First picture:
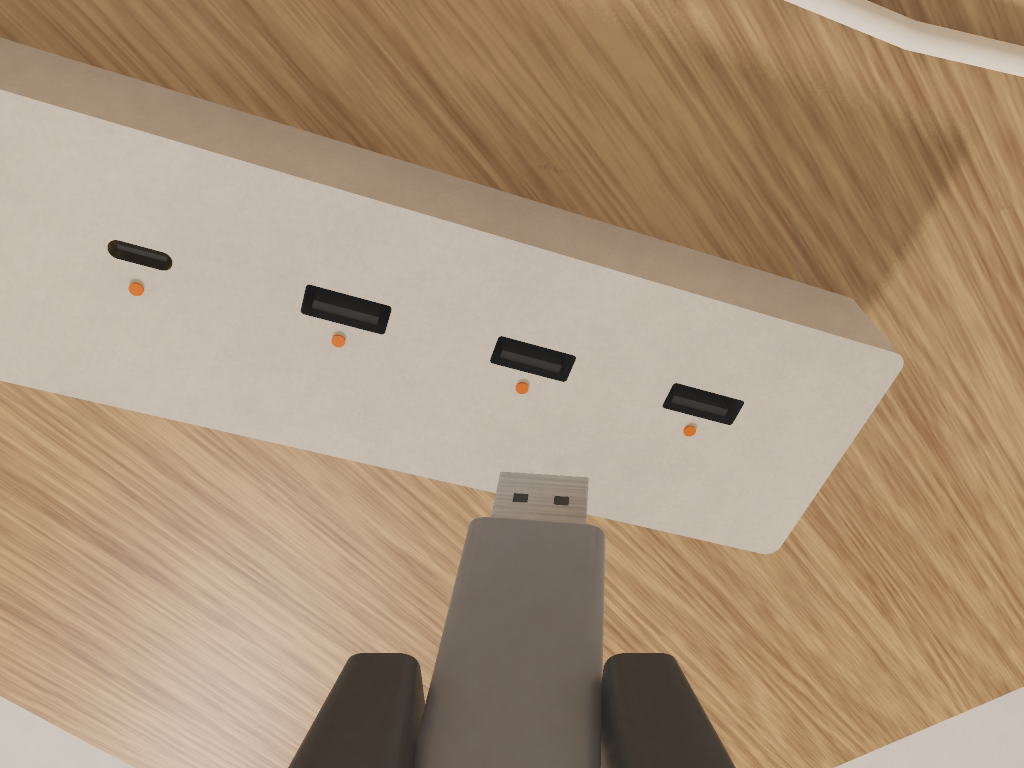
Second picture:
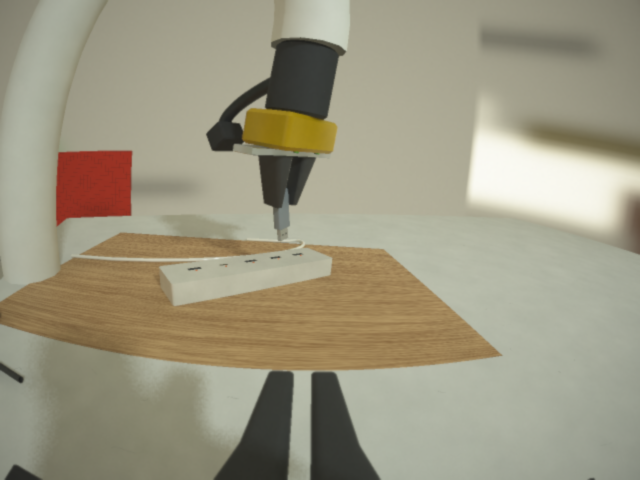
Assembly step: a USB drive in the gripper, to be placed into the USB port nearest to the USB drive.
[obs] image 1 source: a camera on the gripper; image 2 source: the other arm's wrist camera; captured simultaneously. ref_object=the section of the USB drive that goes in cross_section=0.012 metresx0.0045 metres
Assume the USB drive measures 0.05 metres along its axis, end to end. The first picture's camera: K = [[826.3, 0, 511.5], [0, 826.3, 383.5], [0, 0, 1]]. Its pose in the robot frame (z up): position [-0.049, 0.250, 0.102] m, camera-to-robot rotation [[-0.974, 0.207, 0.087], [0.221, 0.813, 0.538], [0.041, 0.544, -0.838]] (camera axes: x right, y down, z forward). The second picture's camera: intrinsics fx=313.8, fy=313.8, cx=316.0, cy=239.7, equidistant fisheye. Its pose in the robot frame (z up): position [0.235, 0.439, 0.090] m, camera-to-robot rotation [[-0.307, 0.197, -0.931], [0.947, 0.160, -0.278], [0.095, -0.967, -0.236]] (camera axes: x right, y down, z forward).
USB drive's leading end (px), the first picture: (544,486)
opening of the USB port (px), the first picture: (533,359)
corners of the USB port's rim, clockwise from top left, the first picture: (499,335), (577,356), (565,382), (489,362)
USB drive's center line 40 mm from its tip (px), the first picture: (511,741)
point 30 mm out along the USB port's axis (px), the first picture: (548,487)
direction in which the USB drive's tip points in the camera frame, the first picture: [0.11, -0.49, 0.86]
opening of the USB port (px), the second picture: (275,257)
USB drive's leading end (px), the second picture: (283,239)
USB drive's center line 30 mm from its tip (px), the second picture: (281,209)
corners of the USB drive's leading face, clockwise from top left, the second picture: (277,240), (284,237), (288,237), (281,241)
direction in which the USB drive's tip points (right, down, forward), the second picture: [0.03, 0.94, 0.34]
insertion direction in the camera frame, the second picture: [-0.09, 0.97, 0.24]
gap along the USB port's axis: 20.6 mm
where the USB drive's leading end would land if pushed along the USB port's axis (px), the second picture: (281,259)
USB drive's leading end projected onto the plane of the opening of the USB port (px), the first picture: (534,401)

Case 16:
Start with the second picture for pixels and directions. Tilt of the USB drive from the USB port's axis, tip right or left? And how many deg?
right, 8°

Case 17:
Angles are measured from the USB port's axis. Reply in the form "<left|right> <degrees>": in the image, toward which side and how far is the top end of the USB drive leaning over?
left 8

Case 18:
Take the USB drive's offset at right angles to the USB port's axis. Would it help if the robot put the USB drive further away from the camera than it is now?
Yes

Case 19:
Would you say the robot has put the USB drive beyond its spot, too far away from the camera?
No

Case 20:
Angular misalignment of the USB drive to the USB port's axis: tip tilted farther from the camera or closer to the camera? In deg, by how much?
farther, 5°

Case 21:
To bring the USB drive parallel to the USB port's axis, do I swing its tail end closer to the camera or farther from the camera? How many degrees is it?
farther, 5°

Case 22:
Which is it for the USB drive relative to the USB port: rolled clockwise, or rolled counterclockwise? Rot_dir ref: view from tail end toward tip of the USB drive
counterclockwise

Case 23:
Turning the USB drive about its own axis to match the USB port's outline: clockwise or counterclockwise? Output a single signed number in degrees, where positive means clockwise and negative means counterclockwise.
19
